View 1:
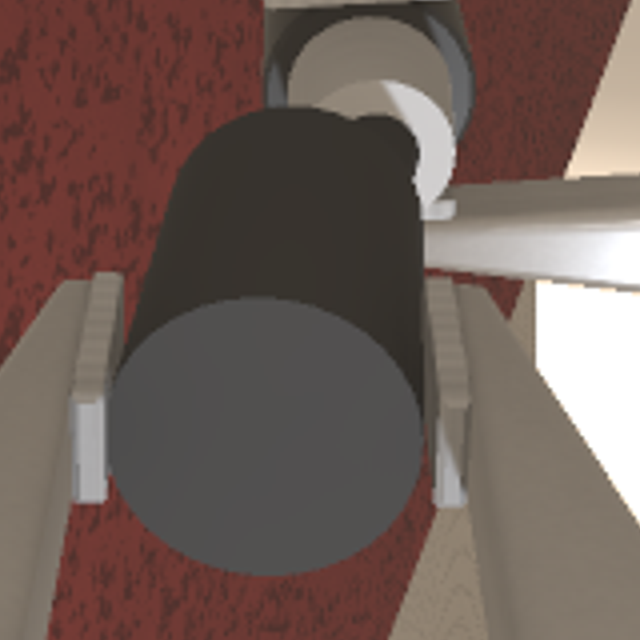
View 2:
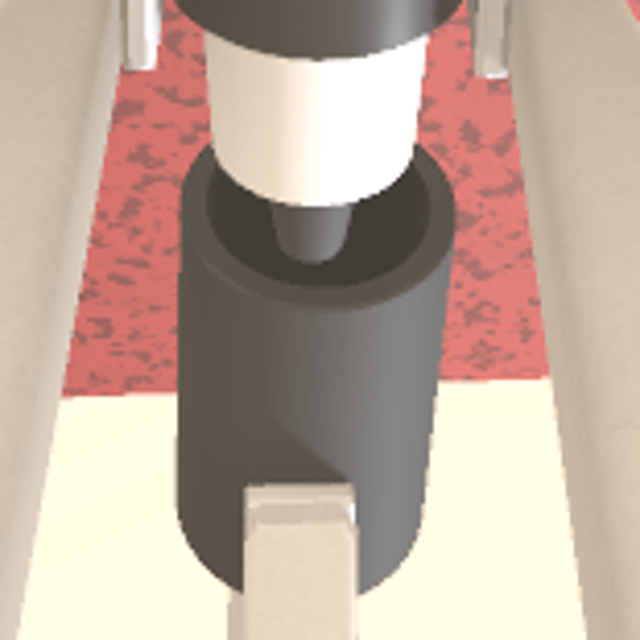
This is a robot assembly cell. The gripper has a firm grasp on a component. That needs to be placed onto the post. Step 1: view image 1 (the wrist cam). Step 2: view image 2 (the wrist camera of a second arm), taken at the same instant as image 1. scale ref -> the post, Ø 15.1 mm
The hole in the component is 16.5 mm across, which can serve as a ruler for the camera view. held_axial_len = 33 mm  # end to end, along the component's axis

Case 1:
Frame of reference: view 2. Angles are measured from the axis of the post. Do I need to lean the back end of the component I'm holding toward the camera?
Yes.
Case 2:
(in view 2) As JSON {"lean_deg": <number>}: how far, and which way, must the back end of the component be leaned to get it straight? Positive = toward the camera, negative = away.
{"lean_deg": 3.6}
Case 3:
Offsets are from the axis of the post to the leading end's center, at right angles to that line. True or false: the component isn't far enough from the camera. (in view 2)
False
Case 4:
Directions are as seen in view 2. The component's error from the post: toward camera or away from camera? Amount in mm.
Away from camera, 7 mm.
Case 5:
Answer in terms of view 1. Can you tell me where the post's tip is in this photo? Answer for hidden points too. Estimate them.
(380, 199)
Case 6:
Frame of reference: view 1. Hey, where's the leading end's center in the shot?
(295, 223)
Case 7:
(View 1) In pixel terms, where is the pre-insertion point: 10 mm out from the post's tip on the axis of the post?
(386, 256)
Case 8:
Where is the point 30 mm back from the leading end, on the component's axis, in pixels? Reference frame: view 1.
(267, 414)
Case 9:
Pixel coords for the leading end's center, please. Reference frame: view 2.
(318, 201)
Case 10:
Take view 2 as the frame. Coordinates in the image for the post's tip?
(310, 239)
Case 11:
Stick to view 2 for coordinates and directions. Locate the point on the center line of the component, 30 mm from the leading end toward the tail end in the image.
(301, 468)
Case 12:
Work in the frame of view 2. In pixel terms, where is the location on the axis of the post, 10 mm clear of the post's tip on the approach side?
(308, 344)
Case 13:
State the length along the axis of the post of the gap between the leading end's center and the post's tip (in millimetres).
3 mm
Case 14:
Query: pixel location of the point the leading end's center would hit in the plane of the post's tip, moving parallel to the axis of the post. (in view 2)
(319, 172)
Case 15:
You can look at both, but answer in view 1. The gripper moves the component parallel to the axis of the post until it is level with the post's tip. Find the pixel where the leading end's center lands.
(295, 208)
